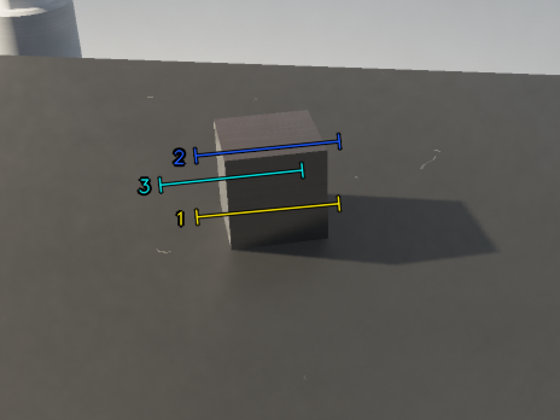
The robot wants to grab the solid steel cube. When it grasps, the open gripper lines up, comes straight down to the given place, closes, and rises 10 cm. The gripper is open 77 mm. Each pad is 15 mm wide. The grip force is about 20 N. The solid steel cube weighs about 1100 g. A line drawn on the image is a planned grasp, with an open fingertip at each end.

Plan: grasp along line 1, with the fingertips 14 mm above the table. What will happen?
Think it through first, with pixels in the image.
Open fingertips: (197, 217) and (338, 203)
Way in: clear.
The fingers overlap it by 39 mm from their tips.
Width at the pads: 52 mm
Once gripped, the pads press on it head-on.
Weight: about 1100 g
Center of mass: (270, 178), 13 mm horizontally from the middle of where it's gripped
The pads can hold that.
Answer: It's held firmly, and lifts cleanly.
